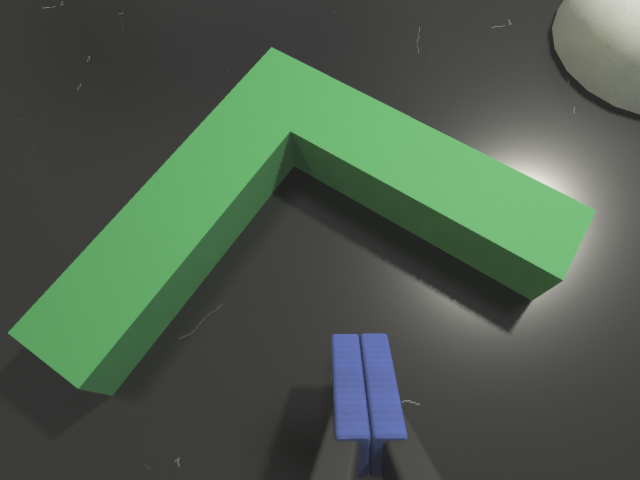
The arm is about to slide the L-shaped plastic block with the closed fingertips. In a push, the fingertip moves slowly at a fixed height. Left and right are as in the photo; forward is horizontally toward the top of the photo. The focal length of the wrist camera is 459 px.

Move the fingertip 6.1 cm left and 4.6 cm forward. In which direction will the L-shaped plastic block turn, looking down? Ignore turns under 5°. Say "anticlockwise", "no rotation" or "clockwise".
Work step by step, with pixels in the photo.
The push goes from (358, 352) to (154, 198).
In the photo, it goes mostly left.
The center of mass is at (300, 197). Projected to the push's height, it's at (299, 189).
The push's line passes below the center of mass.
Pushing left, below the center of mass, turns it clockwise.
Answer: clockwise

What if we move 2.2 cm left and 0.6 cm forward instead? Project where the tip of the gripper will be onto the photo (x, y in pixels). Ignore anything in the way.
(275, 331)

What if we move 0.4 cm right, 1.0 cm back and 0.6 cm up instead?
(376, 391)
